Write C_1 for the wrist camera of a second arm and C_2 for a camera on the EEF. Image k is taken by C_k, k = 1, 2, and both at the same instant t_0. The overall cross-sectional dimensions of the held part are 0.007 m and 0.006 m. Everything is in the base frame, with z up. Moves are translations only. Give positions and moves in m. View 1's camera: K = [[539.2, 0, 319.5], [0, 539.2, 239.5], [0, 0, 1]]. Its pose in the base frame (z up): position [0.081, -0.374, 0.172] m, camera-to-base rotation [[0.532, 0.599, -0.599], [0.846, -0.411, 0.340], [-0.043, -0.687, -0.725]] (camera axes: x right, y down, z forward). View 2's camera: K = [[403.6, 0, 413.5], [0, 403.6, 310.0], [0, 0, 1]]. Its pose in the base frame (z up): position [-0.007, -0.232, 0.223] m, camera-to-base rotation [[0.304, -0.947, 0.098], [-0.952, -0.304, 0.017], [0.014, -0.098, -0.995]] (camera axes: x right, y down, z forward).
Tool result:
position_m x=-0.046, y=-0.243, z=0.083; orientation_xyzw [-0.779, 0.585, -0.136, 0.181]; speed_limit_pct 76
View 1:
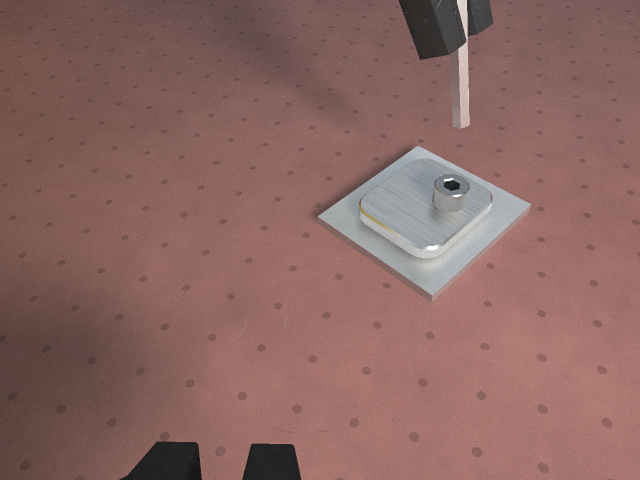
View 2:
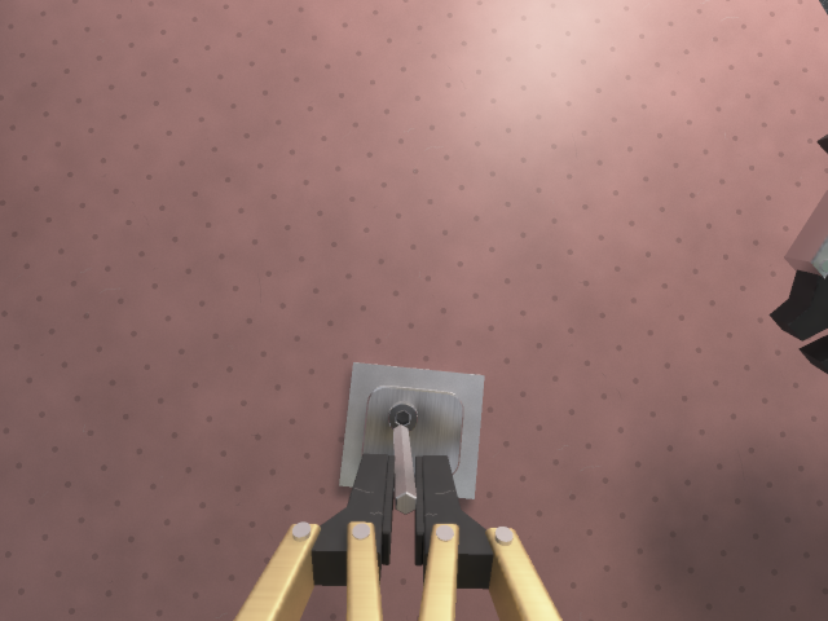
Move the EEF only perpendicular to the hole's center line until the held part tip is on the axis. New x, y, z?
x=-0.045, y=-0.243, z=0.083
